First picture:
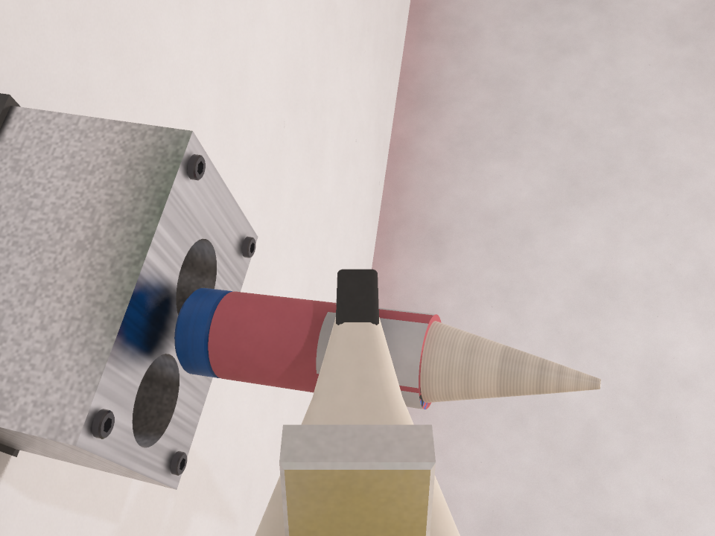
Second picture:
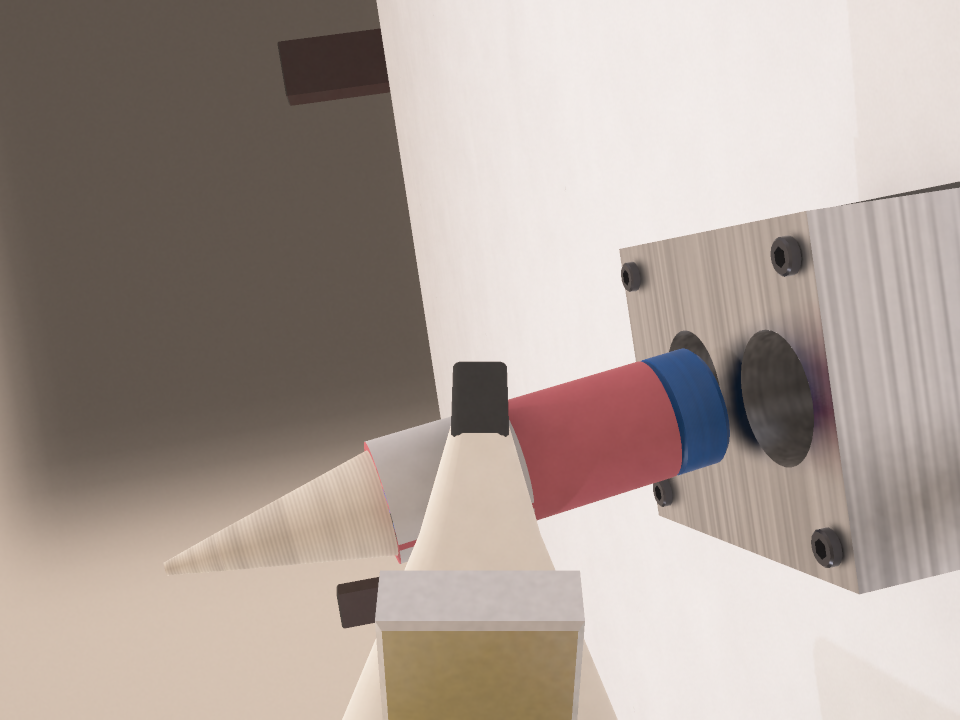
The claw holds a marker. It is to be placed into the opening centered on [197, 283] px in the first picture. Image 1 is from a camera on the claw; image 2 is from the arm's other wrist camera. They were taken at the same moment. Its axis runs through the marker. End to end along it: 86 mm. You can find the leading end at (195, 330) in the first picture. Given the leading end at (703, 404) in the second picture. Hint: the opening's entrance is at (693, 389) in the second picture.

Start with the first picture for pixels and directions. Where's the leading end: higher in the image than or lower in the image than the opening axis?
lower
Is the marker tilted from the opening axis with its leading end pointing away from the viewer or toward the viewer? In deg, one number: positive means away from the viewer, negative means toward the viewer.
5
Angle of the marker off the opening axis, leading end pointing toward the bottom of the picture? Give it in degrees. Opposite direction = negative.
4
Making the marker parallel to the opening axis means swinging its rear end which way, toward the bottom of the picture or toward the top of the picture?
down
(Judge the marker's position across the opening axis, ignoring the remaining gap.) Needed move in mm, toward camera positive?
-4.3 mm
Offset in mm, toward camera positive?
4.3 mm
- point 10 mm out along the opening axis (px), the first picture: (238, 290)
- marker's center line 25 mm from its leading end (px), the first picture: (300, 344)
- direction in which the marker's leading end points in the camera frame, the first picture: [-0.94, -0.09, 0.32]
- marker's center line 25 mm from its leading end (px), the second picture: (557, 449)
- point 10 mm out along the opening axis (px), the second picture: (639, 399)
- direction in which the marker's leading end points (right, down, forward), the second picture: [0.94, -0.27, 0.20]
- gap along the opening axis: 3.7 mm
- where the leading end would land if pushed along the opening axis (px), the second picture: (724, 400)
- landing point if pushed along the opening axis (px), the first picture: (179, 327)
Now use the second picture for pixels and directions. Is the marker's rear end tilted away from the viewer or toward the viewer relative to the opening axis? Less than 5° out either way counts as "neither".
neither
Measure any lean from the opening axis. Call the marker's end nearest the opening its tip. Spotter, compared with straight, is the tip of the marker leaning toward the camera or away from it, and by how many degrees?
Toward the camera, 3°
